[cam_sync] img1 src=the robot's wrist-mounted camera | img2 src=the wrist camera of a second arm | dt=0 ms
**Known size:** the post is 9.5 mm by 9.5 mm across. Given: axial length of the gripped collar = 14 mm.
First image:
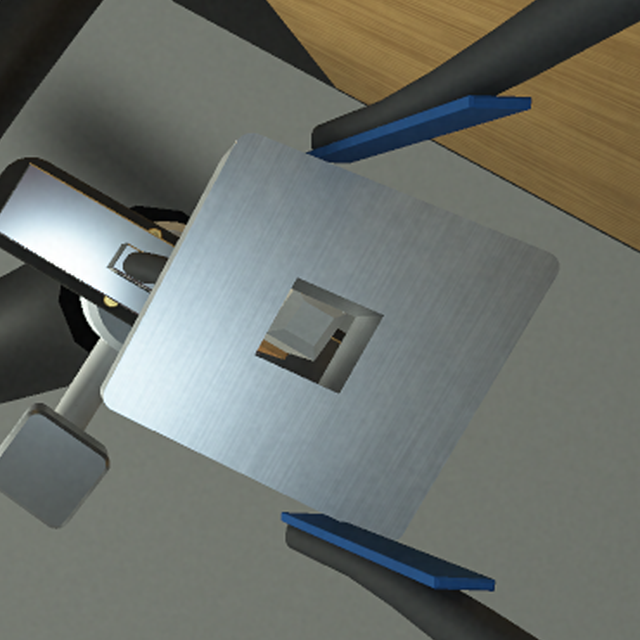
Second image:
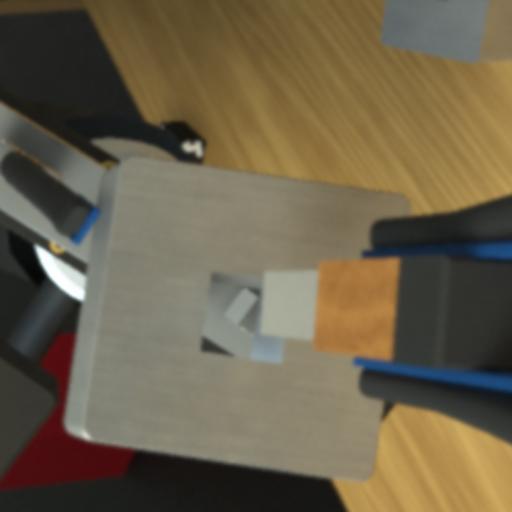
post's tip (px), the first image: [309, 323]
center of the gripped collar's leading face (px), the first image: [296, 335]
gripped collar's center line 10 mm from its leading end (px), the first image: [311, 335]
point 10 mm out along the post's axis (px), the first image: [327, 326]
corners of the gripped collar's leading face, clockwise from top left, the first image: [228, 145], [520, 266], [365, 529], [95, 397]
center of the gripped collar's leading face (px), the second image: [246, 317]
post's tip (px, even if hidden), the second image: [288, 304]
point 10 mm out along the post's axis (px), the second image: [261, 302]
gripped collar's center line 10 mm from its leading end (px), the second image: [225, 319]
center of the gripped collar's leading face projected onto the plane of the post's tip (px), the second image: [265, 319]
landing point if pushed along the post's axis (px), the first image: [284, 332]
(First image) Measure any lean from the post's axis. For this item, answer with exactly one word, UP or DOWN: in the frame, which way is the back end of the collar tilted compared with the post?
UP
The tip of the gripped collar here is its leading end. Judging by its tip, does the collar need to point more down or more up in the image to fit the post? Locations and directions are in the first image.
up
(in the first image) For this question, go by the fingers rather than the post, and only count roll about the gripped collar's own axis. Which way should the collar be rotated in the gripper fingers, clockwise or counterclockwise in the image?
Counterclockwise
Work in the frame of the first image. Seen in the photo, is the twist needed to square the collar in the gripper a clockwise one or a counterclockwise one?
It's a counterclockwise twist.
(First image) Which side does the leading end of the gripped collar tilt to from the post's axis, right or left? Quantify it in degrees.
2 degrees right
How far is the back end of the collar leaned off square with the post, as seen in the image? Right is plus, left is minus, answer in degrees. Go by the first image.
-2°
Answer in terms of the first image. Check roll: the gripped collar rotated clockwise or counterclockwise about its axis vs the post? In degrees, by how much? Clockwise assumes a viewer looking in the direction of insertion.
6 degrees counterclockwise
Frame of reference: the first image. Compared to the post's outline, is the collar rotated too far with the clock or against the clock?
against
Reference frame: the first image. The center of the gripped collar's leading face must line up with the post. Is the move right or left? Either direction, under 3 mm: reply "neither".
right
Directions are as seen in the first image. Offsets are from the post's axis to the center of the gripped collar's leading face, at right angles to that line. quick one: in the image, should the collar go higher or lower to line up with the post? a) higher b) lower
a
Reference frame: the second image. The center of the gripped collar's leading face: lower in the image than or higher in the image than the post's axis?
lower
